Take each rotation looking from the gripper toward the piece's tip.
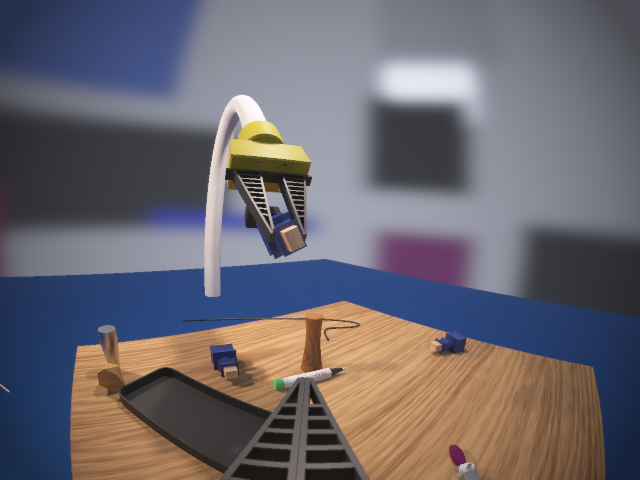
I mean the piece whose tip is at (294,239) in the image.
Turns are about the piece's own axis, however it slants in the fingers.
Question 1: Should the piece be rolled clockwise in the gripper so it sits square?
no
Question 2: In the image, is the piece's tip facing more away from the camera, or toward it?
toward
